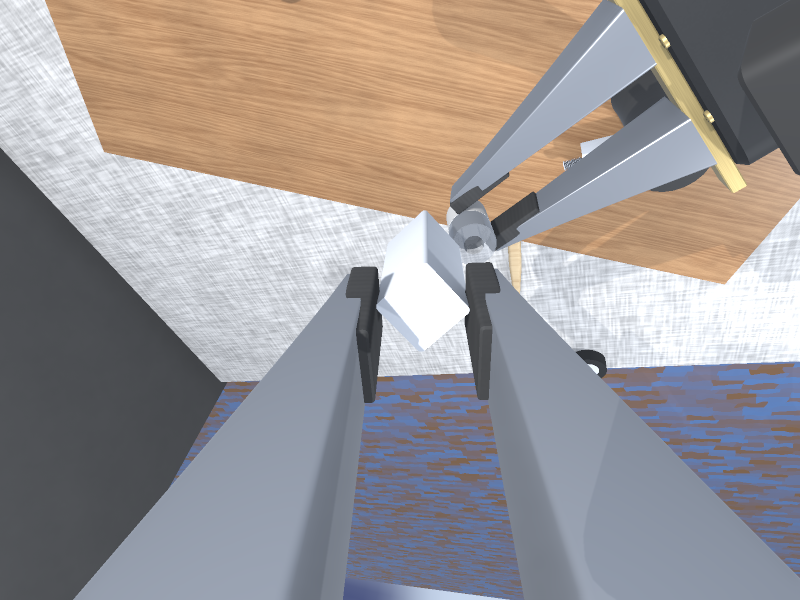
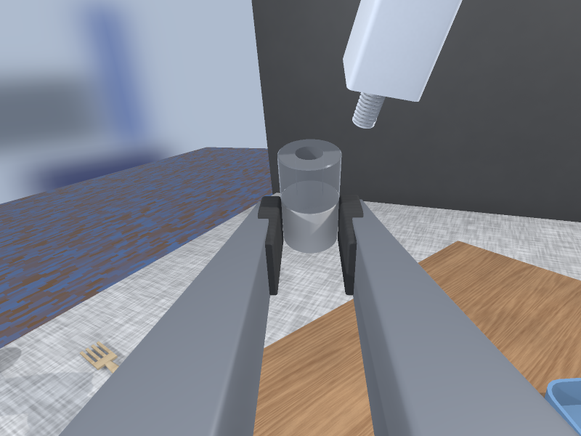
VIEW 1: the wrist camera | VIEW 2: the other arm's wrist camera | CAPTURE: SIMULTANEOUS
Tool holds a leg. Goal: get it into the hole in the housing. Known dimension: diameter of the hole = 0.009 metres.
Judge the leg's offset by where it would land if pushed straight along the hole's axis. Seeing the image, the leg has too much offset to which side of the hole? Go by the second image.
The right

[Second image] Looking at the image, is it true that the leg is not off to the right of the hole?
No

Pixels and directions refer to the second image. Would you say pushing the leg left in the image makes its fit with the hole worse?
No

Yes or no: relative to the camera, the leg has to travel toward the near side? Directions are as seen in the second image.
Yes

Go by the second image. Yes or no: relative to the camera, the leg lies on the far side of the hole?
Yes

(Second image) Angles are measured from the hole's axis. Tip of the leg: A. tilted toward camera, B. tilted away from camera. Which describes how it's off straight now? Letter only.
B

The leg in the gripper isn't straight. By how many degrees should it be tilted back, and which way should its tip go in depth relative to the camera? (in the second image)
8°, tip toward the camera

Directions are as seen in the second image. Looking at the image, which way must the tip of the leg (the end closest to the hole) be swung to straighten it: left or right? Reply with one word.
right

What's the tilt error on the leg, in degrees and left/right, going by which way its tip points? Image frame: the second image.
13° left

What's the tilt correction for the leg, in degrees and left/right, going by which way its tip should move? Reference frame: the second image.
13° right
